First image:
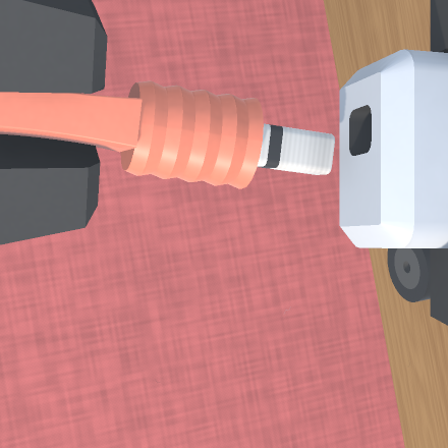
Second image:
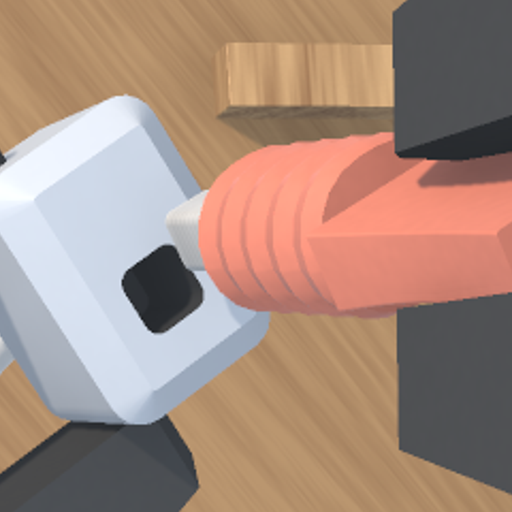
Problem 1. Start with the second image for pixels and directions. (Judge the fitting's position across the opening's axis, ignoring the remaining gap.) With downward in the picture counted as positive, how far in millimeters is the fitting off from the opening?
-4 mm
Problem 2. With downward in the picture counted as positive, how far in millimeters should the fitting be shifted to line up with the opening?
+4 mm
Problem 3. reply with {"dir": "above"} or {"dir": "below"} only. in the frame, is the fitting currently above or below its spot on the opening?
{"dir": "above"}
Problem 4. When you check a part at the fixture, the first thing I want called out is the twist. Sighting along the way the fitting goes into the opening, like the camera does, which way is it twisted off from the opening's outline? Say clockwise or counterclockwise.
clockwise
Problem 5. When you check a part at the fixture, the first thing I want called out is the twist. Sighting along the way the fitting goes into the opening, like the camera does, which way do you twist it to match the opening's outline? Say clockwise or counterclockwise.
counterclockwise
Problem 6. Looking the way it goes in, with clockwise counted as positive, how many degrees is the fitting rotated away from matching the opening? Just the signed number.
+4.4
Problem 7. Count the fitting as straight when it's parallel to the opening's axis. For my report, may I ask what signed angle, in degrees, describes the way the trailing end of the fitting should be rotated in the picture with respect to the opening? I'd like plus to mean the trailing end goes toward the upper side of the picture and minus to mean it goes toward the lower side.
+5.0°
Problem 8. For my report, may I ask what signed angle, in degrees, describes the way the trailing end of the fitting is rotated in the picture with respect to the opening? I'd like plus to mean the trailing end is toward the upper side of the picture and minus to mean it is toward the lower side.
-5.0°
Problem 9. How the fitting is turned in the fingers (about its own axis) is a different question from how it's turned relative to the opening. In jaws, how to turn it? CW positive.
+30.4°
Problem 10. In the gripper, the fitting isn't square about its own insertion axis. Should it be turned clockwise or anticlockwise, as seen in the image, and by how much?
clockwise, 30.4°
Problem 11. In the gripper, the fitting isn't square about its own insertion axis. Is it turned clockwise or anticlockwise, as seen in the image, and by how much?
anticlockwise, 30.4°
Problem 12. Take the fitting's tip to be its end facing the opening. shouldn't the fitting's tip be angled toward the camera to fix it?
no
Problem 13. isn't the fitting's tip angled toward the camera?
yes
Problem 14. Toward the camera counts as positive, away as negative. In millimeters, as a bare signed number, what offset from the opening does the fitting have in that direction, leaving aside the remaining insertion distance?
-2
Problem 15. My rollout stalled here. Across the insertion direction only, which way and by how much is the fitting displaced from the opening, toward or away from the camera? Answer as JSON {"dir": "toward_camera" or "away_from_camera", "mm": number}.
{"dir": "away_from_camera", "mm": 2}
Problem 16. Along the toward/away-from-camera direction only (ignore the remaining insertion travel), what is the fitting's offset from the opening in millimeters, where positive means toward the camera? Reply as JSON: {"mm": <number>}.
{"mm": -2}
